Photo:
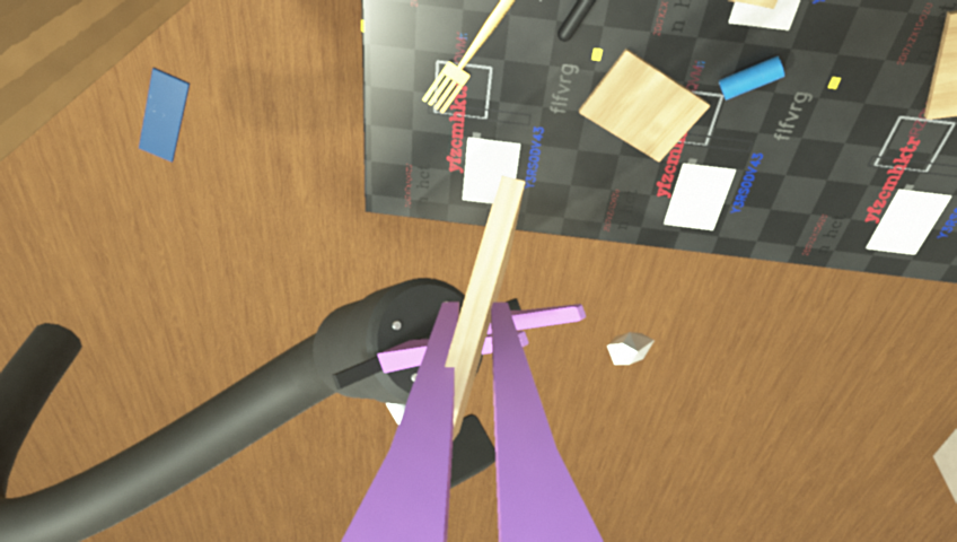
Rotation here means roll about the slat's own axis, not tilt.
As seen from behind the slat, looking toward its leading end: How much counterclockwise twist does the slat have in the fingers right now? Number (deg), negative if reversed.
-16

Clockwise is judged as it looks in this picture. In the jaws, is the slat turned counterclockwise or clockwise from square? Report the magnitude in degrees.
Clockwise, 16 deg

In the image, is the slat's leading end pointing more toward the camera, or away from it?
Away

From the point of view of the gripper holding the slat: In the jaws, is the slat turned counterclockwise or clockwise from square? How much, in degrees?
Clockwise, 16 deg
